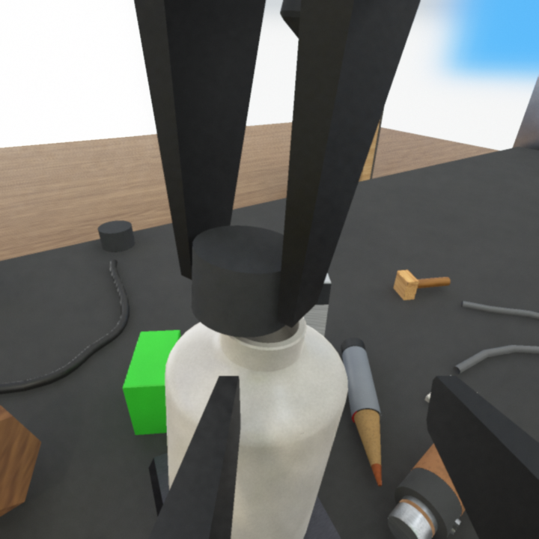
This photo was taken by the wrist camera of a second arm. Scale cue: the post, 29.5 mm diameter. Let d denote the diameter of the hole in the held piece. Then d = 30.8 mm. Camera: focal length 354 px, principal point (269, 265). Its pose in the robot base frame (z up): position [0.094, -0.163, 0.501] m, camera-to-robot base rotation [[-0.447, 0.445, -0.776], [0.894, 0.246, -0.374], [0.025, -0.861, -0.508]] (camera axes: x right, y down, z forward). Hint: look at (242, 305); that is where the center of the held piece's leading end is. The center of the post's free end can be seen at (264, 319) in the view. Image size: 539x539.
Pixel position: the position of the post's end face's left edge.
(223, 315)
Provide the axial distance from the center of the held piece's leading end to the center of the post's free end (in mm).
2.9
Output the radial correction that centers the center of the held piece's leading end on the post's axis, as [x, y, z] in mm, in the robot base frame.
[-0.9, 8.4, -0.6]
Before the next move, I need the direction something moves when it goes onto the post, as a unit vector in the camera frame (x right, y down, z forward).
[-0.11, 0.88, 0.47]
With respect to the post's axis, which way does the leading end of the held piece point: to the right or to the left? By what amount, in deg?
0°
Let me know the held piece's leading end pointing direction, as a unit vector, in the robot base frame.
[0.08, -0.06, -0.99]
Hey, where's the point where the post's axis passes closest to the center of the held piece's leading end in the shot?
(265, 312)
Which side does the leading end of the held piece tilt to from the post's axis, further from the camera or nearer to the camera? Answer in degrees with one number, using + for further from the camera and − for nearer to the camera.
0
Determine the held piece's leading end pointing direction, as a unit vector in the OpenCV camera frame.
[-0.12, 0.88, 0.46]
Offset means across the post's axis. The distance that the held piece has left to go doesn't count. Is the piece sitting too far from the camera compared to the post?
Yes
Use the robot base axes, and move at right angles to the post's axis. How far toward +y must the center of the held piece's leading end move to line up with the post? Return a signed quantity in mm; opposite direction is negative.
8.4
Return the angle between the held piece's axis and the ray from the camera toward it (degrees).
56
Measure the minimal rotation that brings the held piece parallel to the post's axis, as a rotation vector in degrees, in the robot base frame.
[0, 0, 0]
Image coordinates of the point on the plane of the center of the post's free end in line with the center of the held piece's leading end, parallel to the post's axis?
(241, 312)
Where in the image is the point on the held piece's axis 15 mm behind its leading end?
(246, 267)
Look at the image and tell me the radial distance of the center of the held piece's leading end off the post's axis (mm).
8.4
